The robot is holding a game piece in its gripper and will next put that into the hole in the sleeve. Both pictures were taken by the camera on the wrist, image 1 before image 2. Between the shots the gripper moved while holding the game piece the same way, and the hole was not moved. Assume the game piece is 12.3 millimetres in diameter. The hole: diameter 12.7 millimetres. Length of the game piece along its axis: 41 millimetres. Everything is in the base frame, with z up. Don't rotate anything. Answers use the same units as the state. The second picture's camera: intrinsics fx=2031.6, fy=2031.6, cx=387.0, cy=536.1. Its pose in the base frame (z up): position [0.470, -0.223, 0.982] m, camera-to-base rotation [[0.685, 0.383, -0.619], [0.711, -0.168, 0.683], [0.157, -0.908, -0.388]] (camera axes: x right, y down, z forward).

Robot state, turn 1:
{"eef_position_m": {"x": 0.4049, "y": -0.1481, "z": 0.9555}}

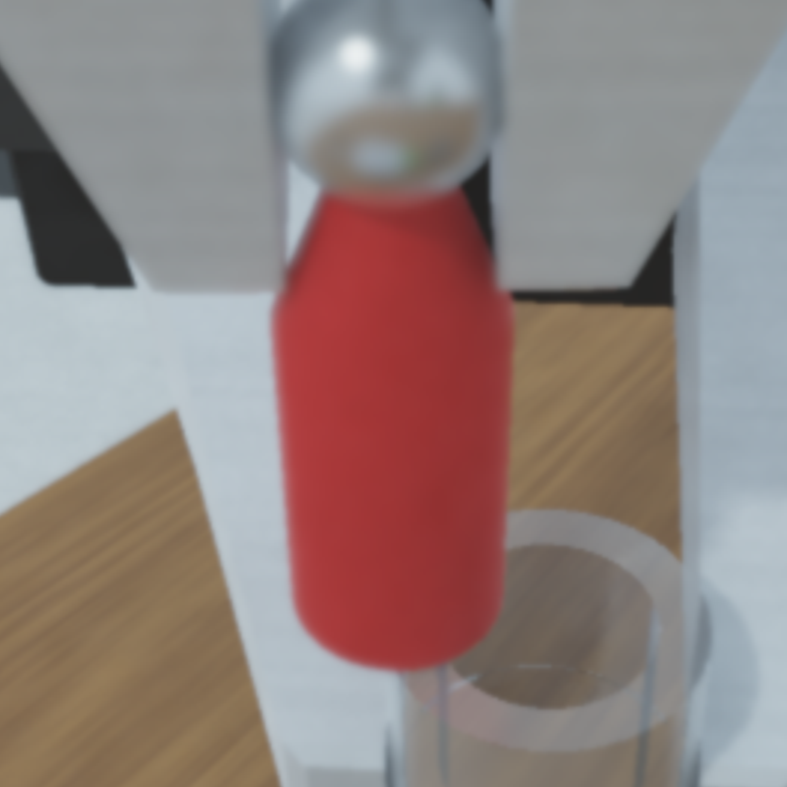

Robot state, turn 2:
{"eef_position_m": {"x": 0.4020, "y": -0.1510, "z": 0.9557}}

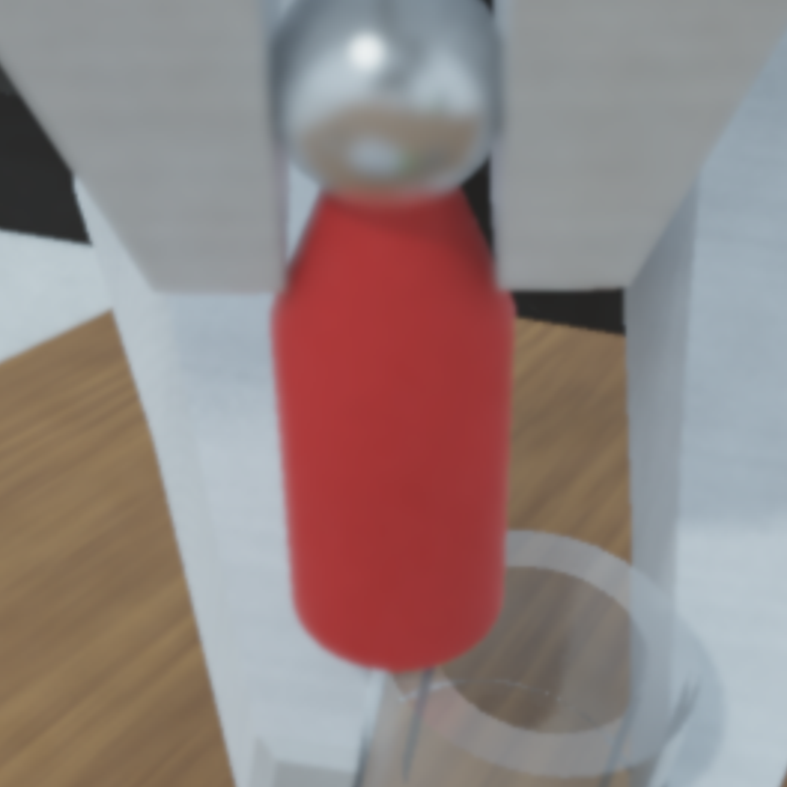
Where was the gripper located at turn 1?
{"x": 0.4049, "y": -0.1481, "z": 0.9555}
